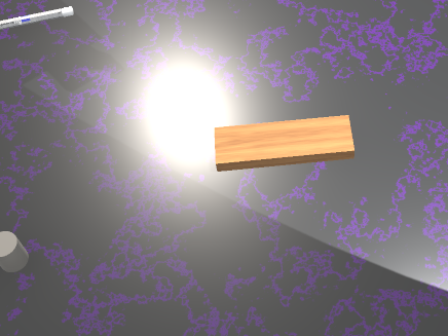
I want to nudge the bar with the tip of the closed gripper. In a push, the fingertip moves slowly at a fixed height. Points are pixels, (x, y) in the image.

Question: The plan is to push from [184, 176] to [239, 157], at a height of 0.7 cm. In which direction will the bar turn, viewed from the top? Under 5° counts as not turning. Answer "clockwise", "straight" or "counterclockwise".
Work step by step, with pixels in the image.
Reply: In the image, it goes mostly right.
The center of mass is at [283, 142].
The push's line passes through the center of mass.
Pushing right, through the center of mass, slides it with almost no turn.
Answer: straight
